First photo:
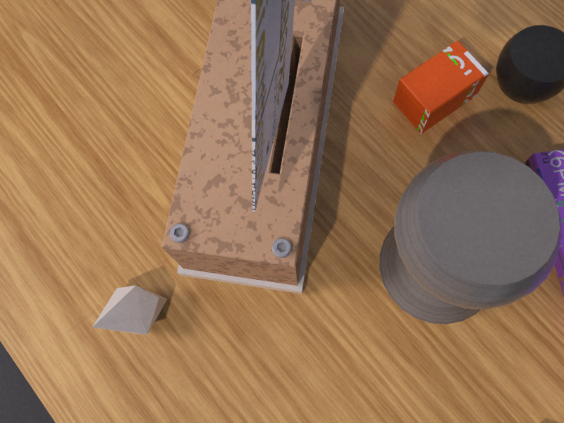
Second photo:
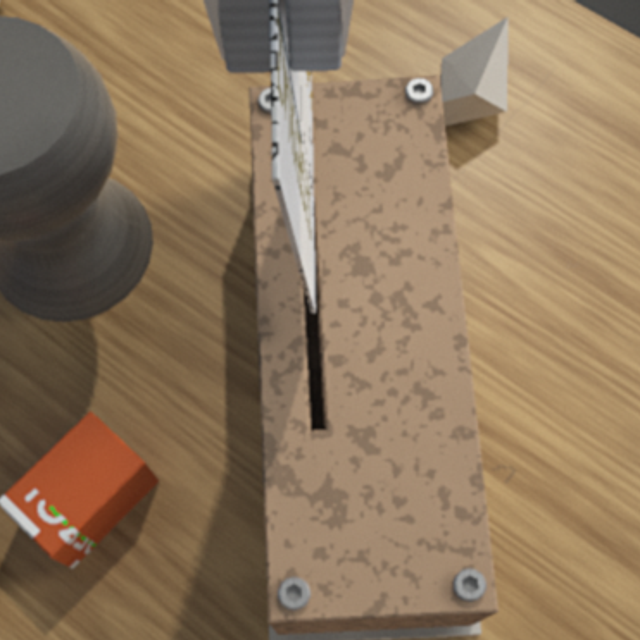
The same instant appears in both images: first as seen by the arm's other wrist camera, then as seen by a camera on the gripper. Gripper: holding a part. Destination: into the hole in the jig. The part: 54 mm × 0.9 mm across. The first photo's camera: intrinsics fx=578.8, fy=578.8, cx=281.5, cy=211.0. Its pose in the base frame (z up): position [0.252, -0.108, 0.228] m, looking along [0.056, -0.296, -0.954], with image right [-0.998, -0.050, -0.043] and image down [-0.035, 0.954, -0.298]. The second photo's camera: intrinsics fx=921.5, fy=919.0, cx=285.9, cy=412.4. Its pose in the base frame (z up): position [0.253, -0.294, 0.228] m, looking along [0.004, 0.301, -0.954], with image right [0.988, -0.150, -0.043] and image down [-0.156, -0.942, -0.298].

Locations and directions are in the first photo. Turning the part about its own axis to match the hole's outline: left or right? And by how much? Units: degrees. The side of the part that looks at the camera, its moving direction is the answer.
3 degrees right

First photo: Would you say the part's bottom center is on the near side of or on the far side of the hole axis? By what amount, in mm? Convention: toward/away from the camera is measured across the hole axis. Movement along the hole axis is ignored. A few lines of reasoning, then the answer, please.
The first photo: bottom at (271,143), hole at (287,101)
The second photo: bottom at (311,192), hole at (311,309)
Let g be the gap along the axis, d the offset away from the first photo's camera, and s the offset to the right in the first photo
s ≈ -7.0 mm
In the first photo it looks -13.4 mm out along the axis: 0.47 g + 0.88 d + 0.03 s = -13.4
In the second photo it looks 25.7 mm out along the axis: 0.4 g - 0.88 d - 0.24 s = 25.7
Solving: g = 12.4 mm, d = -21.6 mm
=> 21.6 mm to the near side

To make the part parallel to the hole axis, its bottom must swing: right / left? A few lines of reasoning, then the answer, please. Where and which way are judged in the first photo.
Bottom at (271,143)
50 mm back along its center line: (276,31)
If it were straight, that would be at (259,62)
The difference has a component of 19.9 px right
At about 3.89 px/mm, that's 19.9 / 3.89 = 5.1 mm
Its tail end leans asin(5.1 / 50) = 6° that way, so its bottom points left
=> right

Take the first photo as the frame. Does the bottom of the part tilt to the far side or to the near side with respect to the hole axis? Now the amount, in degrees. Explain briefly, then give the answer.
Bottom at (271,143)
50 mm back along its center line: (276,31)
If it were straight, that would be at (259,62)
The difference has a component of 32.4 px to the far side
At about 3.37 px/mm, that's 32.4 / 3.37 = 9.6 mm
Its tail end leans asin(9.6 / 50) = 11° that way, so its bottom points to the near side
=> 11 degrees to the near side

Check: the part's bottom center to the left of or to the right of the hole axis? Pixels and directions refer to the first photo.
left

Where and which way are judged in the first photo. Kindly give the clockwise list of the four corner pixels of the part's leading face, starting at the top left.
(285,86), (287,86), (256,208), (253,208)

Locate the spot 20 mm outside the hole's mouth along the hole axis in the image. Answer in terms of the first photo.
(285,73)

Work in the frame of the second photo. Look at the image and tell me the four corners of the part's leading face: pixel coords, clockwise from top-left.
(307,79), (311,79), (315,306), (311,306)

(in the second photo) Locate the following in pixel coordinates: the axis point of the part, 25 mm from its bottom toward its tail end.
(304,150)

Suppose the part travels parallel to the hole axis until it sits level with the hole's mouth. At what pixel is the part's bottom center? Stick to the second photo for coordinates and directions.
(312,220)

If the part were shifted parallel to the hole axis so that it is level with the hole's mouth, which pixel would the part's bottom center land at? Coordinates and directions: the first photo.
(273,157)
